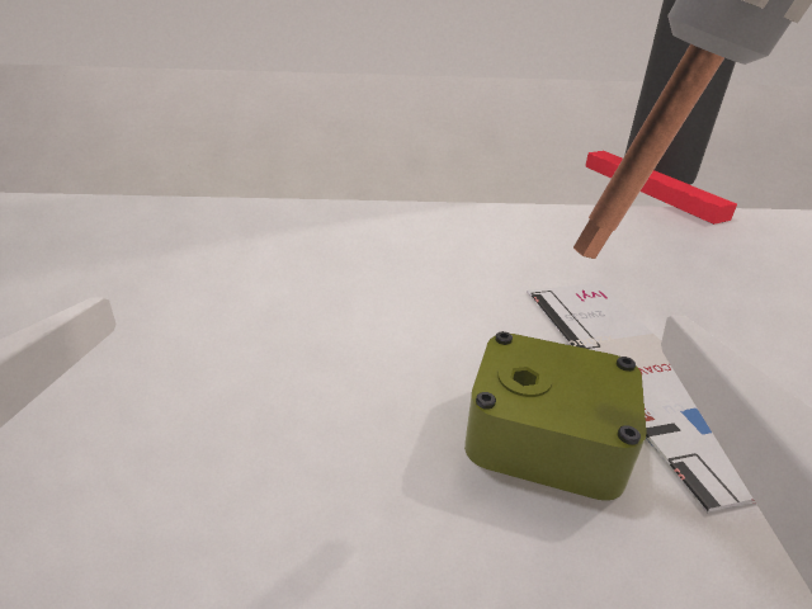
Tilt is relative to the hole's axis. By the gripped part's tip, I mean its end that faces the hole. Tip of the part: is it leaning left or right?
Left.

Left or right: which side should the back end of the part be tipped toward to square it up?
Left

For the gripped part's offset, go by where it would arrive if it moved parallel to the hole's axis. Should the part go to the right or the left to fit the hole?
It should go to the left.

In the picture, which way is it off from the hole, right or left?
right

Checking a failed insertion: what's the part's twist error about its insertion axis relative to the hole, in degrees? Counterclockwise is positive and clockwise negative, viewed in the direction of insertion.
-9°

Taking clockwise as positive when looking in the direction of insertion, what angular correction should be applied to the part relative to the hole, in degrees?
-9°

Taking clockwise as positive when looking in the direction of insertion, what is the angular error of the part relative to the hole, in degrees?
9°
